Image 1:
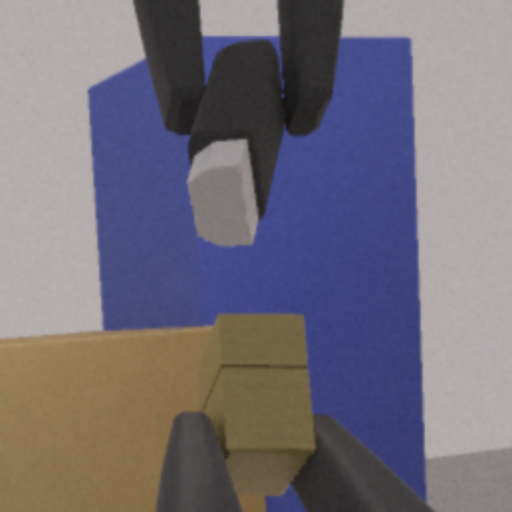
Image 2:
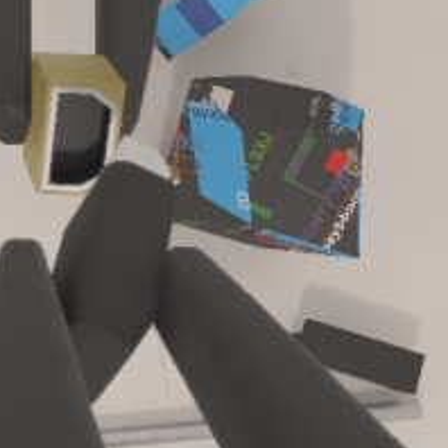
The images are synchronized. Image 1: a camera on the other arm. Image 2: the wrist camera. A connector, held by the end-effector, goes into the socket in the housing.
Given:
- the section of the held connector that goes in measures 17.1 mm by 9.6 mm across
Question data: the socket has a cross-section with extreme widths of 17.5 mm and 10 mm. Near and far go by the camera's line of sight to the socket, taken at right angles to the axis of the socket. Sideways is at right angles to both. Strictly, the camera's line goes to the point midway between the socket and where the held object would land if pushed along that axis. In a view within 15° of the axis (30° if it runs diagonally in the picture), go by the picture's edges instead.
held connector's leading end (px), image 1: (219, 208)
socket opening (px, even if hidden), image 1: (247, 343)
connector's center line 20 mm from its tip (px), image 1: (236, 144)
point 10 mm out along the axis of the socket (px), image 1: (244, 290)
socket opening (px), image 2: (80, 140)
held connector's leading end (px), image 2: (127, 183)
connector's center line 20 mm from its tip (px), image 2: (108, 259)
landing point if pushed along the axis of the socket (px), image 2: (100, 138)
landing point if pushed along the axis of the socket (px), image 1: (227, 341)
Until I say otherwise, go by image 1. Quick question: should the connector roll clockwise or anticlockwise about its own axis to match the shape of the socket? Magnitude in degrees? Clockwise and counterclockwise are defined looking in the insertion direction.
19° anticlockwise
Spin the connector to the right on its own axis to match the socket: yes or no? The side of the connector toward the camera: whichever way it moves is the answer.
yes
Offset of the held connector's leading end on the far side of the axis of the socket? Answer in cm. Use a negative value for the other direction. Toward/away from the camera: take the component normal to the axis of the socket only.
-0.14
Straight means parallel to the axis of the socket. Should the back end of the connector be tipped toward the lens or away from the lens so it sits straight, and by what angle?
Toward the lens, 22°
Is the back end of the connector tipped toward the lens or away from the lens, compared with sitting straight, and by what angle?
Away from the lens, 22°
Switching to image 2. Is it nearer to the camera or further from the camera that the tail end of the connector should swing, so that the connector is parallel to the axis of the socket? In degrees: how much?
8° nearer
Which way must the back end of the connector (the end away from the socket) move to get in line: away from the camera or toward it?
Toward it
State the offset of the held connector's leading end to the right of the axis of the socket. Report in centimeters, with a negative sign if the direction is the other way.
0.33
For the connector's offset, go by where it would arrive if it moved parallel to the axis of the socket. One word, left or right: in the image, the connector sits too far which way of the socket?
right
